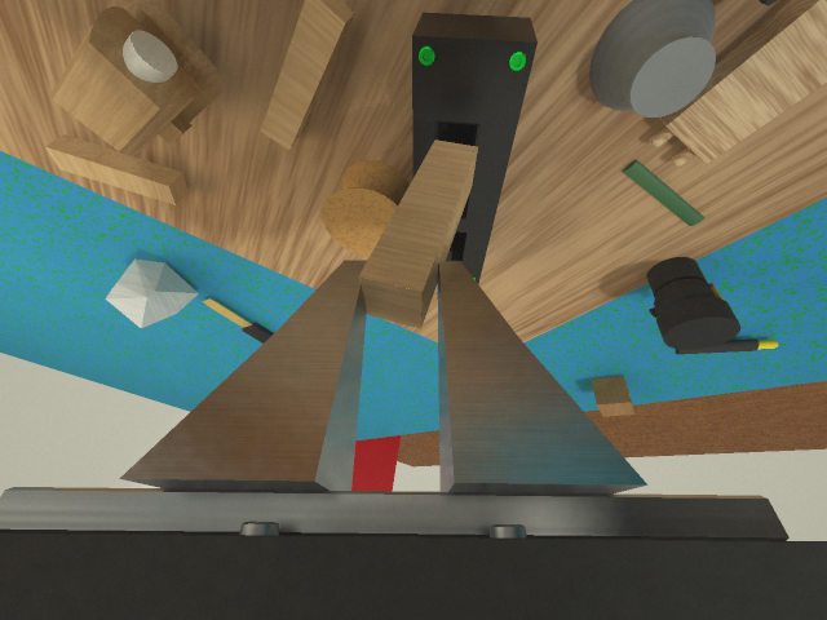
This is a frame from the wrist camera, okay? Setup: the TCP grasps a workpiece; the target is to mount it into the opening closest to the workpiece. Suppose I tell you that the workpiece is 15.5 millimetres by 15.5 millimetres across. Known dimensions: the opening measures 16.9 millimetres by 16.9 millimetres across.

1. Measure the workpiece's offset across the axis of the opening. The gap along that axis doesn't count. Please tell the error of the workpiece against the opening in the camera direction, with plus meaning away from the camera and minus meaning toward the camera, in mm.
-7.8 mm
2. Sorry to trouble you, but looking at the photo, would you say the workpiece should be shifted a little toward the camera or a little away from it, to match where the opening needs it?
away
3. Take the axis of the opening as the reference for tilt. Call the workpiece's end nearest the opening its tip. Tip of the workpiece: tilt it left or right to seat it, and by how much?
Left by 10°
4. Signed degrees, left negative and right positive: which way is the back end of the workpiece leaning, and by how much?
-10°
